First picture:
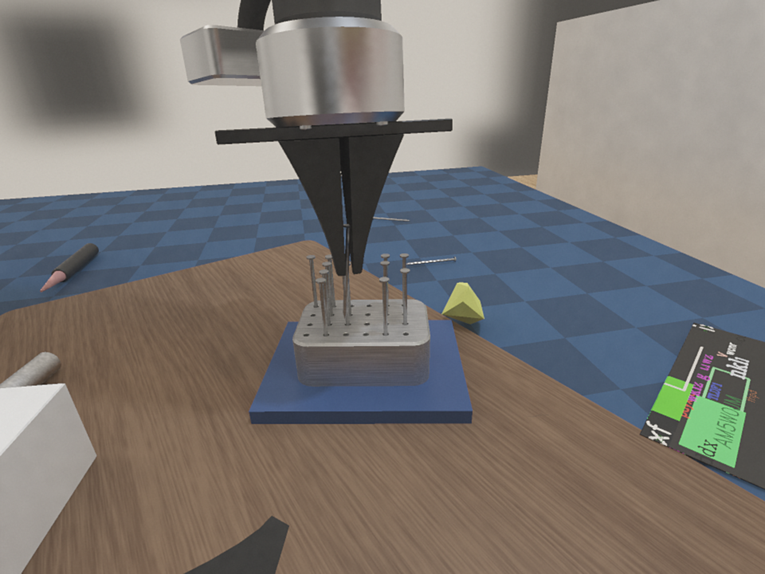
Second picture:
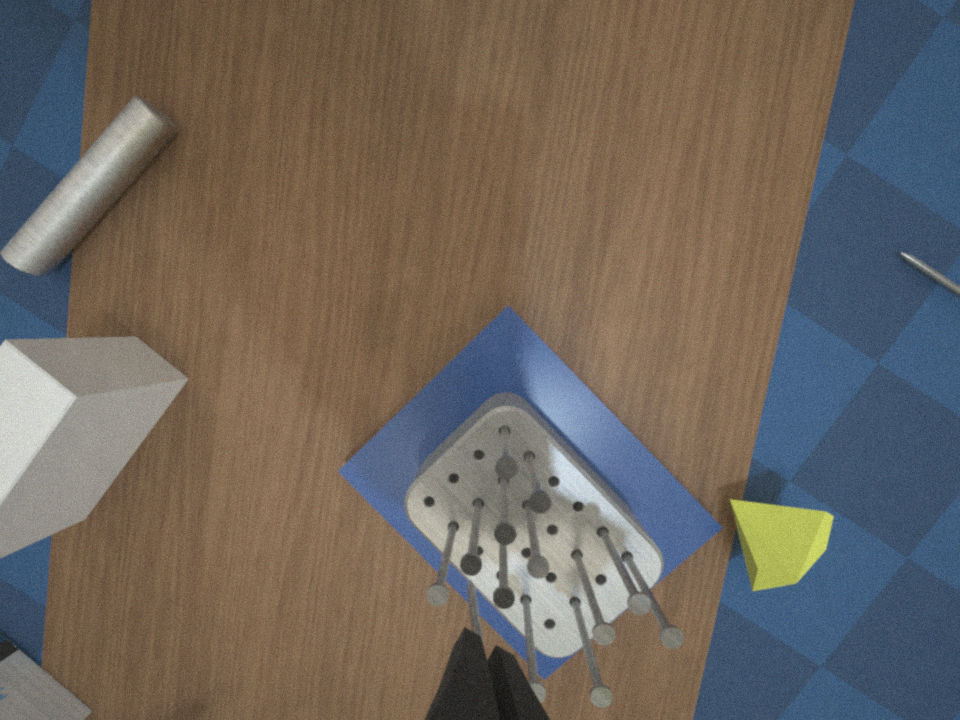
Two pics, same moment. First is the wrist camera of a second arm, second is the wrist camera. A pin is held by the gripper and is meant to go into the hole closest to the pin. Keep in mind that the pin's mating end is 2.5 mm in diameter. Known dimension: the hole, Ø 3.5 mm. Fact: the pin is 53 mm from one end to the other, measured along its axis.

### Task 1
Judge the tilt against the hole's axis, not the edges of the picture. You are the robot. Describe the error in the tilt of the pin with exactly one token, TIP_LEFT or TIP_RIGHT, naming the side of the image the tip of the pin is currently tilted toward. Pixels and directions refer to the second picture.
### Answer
TIP_LEFT

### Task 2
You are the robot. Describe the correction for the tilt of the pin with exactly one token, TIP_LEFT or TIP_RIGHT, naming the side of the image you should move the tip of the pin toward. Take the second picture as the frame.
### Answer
TIP_RIGHT

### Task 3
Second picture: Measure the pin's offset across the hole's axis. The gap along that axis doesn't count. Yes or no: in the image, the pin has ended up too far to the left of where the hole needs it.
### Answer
Yes

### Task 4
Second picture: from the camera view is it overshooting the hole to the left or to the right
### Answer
to the left

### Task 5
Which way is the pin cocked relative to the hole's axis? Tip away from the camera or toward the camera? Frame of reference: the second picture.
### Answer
Away

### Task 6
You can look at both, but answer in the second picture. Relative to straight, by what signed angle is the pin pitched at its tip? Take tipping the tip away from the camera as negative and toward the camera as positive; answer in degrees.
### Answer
-2°

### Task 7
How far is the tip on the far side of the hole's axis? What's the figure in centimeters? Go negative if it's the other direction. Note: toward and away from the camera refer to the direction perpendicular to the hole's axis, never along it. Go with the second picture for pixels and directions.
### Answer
+0.2
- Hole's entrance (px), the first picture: (345,334)
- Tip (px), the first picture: (344,318)
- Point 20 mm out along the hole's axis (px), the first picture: (343,304)
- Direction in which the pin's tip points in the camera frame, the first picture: [-0.07, 0.94, 0.33]
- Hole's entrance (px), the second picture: (477,551)
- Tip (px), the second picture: (470,579)
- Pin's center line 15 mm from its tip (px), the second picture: (474,613)
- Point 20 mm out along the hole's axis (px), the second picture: (473,589)
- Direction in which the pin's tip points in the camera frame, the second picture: [-0.10, -0.06, 0.99]
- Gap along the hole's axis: 1.2 cm
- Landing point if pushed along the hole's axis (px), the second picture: (472,557)
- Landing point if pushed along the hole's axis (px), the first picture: (346,336)

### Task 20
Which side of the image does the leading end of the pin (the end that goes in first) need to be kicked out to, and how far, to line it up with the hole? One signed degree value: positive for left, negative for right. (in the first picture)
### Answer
-6°

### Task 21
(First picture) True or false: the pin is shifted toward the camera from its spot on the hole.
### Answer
True

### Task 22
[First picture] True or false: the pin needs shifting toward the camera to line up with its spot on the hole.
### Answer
False
